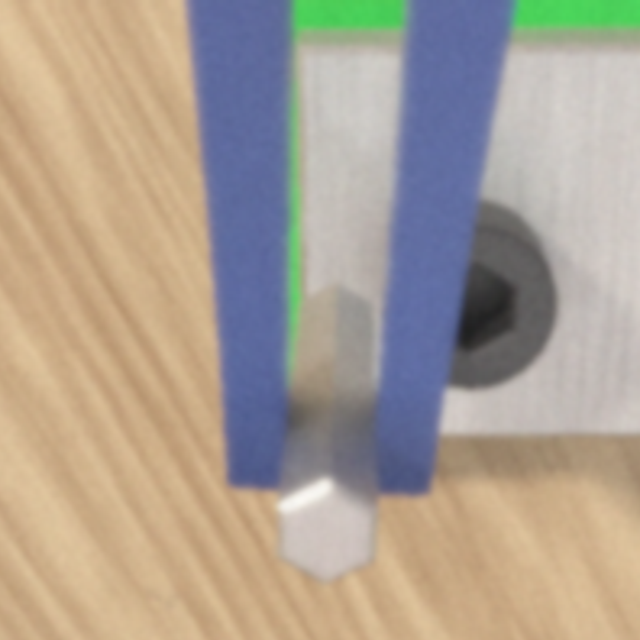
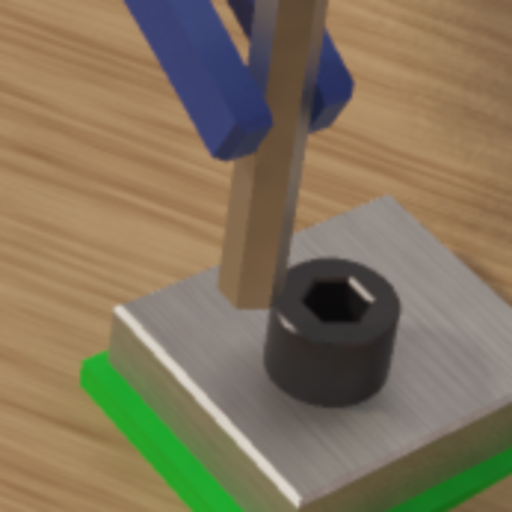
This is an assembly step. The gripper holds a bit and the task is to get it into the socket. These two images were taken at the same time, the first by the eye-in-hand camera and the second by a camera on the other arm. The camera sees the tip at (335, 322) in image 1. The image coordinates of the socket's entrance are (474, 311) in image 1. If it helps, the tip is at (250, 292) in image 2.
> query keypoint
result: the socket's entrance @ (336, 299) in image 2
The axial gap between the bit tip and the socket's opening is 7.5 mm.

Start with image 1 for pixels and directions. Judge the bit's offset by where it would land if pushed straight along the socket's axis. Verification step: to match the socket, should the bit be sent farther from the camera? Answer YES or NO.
YES

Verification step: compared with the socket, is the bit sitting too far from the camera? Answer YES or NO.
NO

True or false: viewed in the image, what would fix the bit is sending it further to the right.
True

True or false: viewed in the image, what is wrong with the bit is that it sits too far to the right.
False

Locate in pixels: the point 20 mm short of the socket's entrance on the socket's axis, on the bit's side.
(486, 374)

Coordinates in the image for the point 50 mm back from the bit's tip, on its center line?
(327, 522)

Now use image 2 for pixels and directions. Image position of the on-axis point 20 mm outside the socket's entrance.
(355, 189)

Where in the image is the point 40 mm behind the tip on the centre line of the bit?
(284, 52)

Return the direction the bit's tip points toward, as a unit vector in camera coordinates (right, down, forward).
[-0.15, 0.80, 0.58]

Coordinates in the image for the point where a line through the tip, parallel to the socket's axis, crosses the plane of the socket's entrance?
(244, 333)

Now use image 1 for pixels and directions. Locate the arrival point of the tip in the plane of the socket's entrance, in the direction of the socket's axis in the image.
(336, 300)

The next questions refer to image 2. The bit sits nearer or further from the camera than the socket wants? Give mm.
Nearer, 9 mm.

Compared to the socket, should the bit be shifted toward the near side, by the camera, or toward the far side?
Toward the far side, 9 mm.
